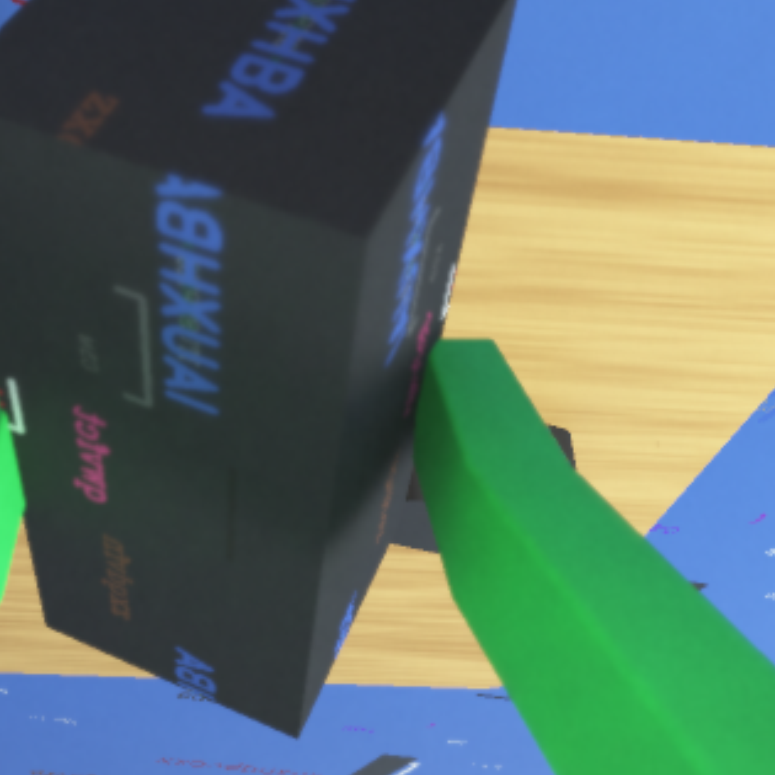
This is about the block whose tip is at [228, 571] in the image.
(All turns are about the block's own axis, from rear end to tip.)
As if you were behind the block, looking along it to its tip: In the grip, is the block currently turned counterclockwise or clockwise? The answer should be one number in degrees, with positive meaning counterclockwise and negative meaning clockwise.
-25.9

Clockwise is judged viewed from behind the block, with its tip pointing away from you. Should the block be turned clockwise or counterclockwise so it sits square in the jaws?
counterclockwise
